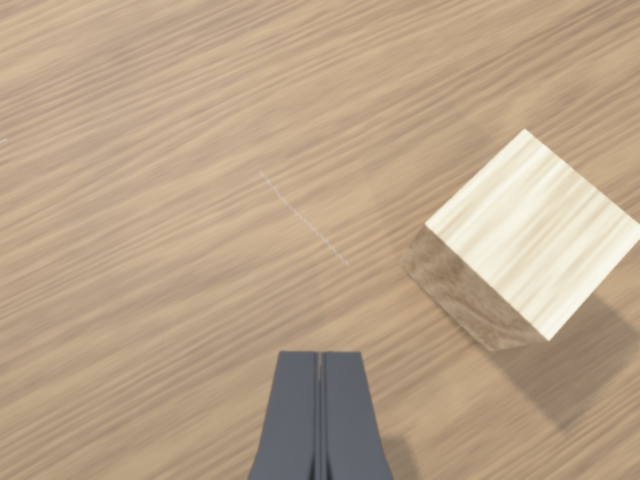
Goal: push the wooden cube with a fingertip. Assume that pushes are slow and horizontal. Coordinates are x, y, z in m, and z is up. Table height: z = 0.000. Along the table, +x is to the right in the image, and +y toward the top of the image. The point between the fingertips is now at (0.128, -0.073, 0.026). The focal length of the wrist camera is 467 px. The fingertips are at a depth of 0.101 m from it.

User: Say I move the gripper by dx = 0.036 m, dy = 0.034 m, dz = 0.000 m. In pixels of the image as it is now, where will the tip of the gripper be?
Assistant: (467, 226)

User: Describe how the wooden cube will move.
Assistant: It slides, and turns clockwise by about 25° (seen from above).

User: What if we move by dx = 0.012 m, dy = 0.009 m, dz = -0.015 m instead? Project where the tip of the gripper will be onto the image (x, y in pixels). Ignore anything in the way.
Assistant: (366, 337)

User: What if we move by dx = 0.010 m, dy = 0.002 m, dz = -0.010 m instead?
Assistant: (358, 367)

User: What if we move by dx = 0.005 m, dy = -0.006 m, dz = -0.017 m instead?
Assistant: (339, 402)
